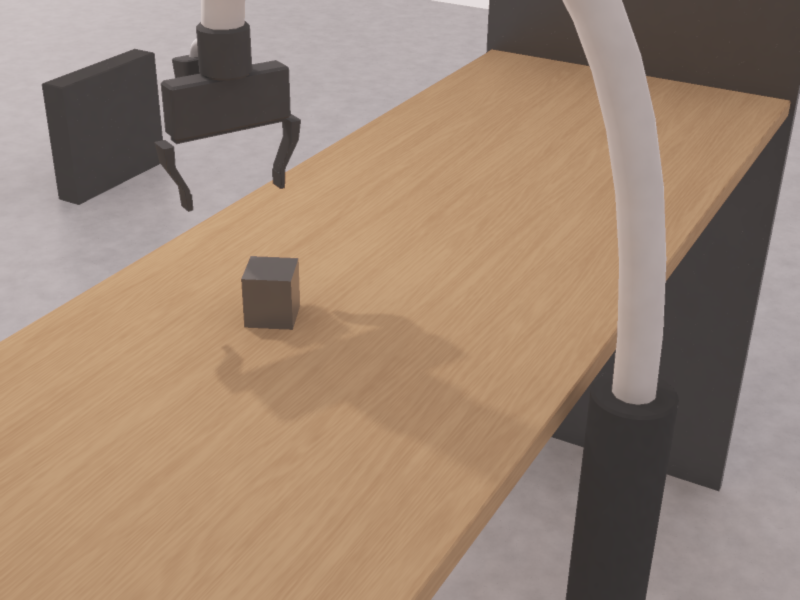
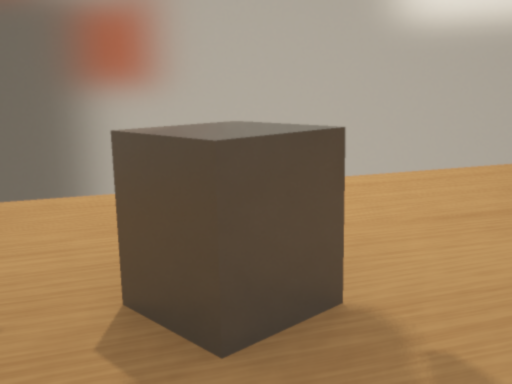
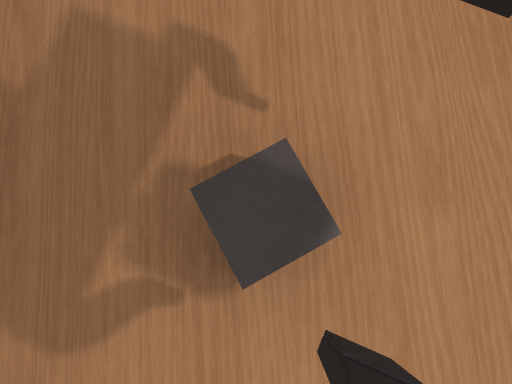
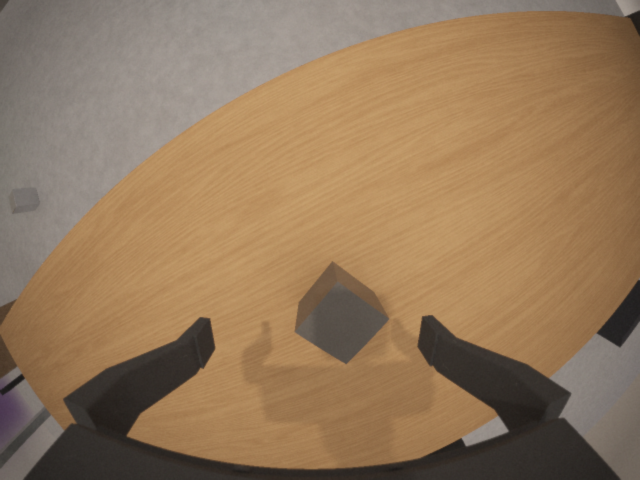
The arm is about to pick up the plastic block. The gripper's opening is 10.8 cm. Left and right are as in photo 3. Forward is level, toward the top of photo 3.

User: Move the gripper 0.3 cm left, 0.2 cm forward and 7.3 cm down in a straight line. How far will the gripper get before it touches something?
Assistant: All the way
